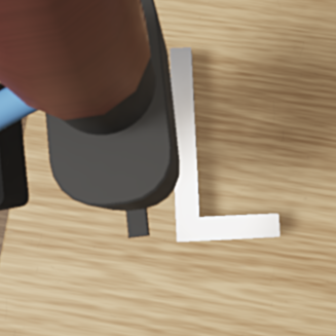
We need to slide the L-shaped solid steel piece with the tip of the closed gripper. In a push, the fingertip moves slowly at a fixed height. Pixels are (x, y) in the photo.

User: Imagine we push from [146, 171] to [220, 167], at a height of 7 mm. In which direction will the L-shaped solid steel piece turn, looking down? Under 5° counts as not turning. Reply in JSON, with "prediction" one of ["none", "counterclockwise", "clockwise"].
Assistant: {"prediction": "none"}
